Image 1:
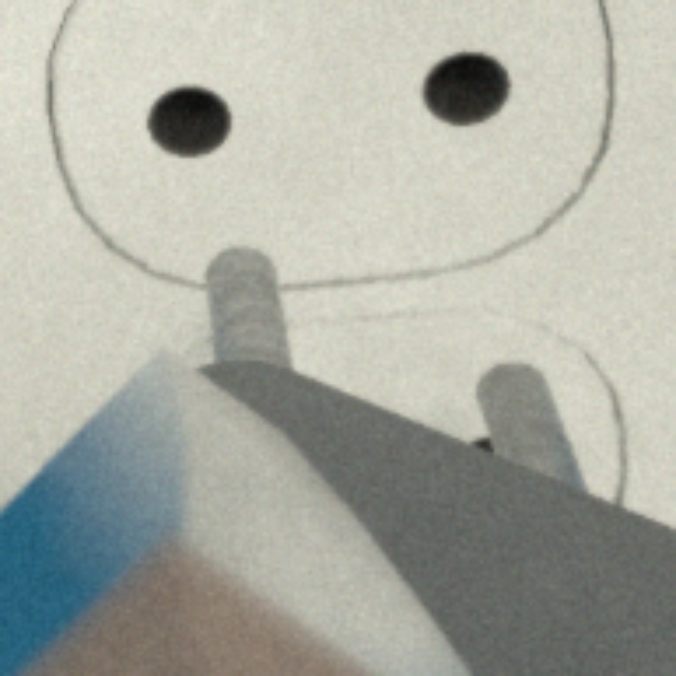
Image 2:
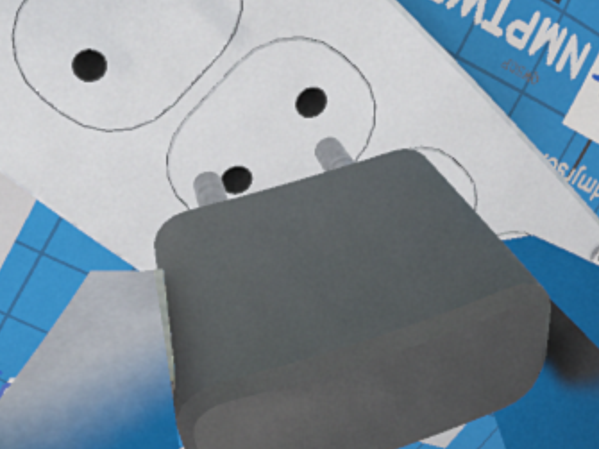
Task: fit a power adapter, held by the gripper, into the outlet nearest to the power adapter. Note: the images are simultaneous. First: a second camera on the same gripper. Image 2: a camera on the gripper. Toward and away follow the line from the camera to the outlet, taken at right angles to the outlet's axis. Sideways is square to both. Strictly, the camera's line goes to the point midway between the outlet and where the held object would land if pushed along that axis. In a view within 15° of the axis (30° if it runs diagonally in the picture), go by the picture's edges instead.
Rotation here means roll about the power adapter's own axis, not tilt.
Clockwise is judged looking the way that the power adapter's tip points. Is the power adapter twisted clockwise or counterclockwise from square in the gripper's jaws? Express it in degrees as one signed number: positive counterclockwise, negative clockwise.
15

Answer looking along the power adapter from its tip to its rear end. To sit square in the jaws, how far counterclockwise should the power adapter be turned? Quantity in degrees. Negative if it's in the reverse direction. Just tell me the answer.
15

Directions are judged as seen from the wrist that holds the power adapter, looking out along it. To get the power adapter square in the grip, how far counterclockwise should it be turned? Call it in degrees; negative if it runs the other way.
-15

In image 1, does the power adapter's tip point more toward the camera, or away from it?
Away
